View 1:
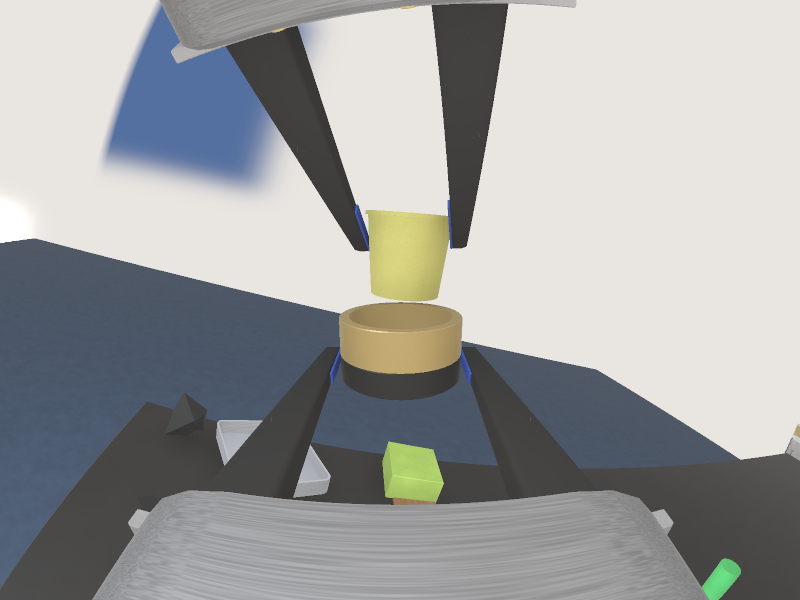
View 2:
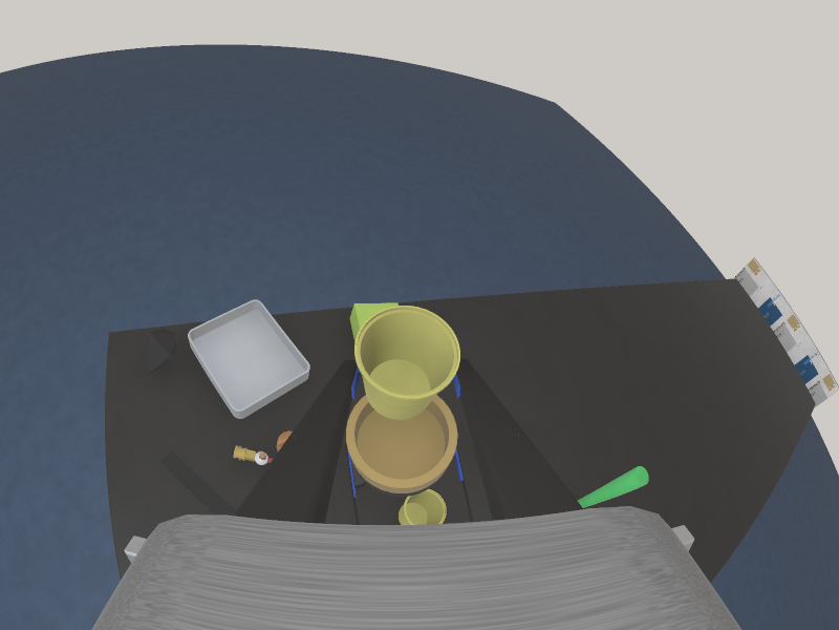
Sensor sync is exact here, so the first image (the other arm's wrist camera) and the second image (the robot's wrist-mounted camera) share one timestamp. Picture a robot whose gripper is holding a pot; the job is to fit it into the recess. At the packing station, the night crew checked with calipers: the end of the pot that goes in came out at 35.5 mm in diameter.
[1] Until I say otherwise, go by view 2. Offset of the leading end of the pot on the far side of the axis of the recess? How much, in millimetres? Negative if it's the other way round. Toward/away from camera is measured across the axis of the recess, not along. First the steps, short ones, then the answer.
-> View 2: leading end at (398, 388), recess at (401, 433)
View 1: leading end at (404, 293), recess at (400, 314)
Let g be the gap along the axis, d the offset away from view 2's camera, and s the offset to the right in view 2
s ≈ -3.2 mm
In view 2 it looks 23.4 mm out along the axis: 0.3 g + 0.95 d + 0.02 s = 23.4
In view 1 it looks 11.2 mm out along the axis: 0.97 g + 0.23 d - 0.05 s = 11.2
Solving: g = 6.0 mm, d = 22.8 mm
Answer: +22.8
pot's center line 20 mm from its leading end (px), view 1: (407, 256)
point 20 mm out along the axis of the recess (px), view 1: (400, 272)
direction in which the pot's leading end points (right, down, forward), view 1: [-0.08, 0.97, 0.23]
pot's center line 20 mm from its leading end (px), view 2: (402, 371)
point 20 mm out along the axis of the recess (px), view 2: (403, 420)
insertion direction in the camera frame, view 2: [-0.07, 0.55, 0.83]
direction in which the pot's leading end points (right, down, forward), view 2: [-0.14, 0.54, 0.83]
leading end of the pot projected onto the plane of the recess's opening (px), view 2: (398, 392)
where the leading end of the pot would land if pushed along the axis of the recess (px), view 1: (404, 304)
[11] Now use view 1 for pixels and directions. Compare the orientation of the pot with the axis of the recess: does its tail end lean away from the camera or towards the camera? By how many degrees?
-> 1 deg towards
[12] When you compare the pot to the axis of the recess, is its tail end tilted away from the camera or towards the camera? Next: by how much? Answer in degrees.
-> 1 deg towards
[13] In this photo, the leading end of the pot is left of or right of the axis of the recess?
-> right
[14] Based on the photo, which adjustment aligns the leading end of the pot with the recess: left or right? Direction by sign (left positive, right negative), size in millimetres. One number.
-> +1.8
